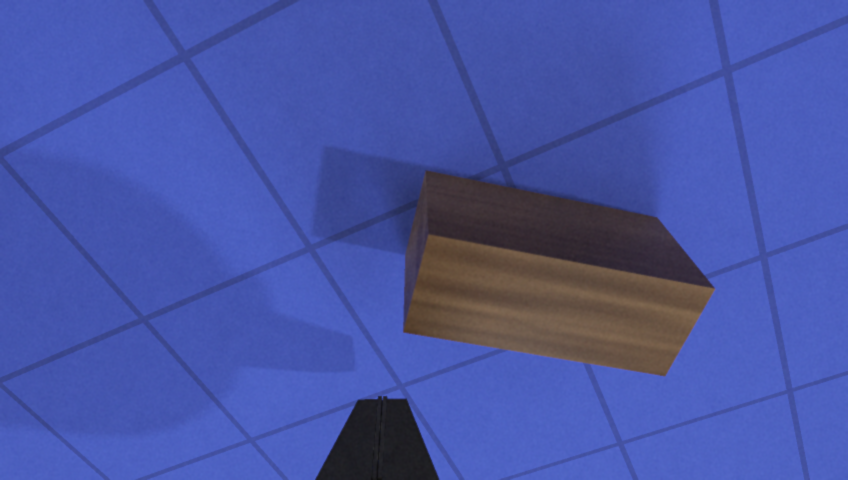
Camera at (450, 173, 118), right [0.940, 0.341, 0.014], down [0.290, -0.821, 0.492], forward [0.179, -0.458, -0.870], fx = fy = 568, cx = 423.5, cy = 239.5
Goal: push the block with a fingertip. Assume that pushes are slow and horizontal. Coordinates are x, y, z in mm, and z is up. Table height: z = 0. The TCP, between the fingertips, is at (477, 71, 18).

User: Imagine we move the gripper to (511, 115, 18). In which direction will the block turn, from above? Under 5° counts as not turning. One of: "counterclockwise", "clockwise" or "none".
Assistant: counterclockwise
